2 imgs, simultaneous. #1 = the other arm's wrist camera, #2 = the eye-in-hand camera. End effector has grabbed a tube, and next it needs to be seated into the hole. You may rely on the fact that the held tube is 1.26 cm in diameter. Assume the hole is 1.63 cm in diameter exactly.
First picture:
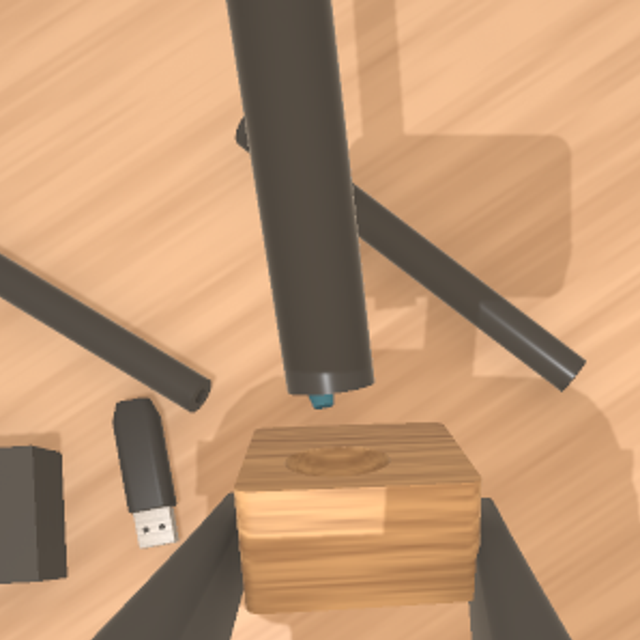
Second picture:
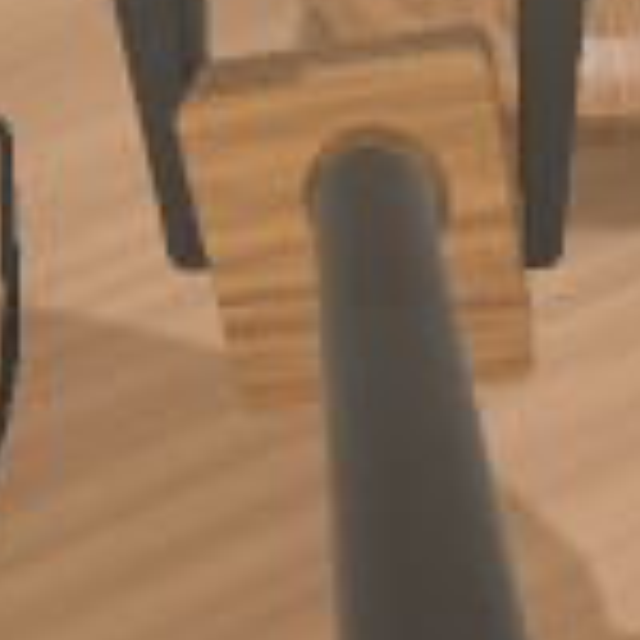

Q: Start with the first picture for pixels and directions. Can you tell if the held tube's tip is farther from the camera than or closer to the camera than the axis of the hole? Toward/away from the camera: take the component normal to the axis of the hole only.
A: closer
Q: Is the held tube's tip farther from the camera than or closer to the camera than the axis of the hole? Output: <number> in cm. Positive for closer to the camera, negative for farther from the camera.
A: 0.3
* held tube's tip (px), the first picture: (331, 386)
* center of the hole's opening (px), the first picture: (337, 460)
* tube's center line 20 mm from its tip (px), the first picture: (310, 236)
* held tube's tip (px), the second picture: (372, 206)
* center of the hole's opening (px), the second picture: (377, 199)
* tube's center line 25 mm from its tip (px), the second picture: (383, 285)
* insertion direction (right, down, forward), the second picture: [-0.04, -0.52, 0.85]
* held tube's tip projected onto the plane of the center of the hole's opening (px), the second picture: (377, 175)
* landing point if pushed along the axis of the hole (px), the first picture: (334, 465)
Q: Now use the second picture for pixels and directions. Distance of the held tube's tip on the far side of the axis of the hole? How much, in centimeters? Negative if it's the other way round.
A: -0.3
